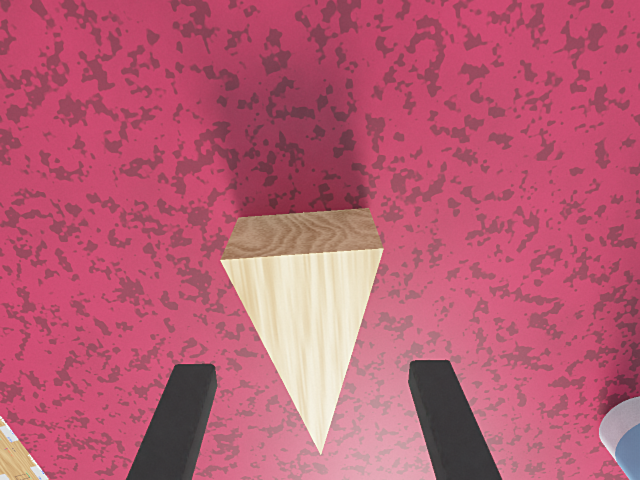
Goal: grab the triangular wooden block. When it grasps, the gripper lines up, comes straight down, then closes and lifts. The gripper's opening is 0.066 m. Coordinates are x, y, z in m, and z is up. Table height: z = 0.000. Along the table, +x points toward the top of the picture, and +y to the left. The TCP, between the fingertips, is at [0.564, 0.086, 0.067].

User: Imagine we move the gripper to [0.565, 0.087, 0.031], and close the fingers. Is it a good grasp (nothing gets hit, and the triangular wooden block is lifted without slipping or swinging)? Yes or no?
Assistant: Yes

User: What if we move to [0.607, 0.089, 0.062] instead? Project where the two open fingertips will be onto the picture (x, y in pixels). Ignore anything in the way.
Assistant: [198, 256] and [406, 253]

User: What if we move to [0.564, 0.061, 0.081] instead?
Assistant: [286, 405] and [495, 401]

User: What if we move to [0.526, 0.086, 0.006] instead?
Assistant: [246, 355] and [378, 352]

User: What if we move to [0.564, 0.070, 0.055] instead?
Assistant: [265, 352] and [443, 349]
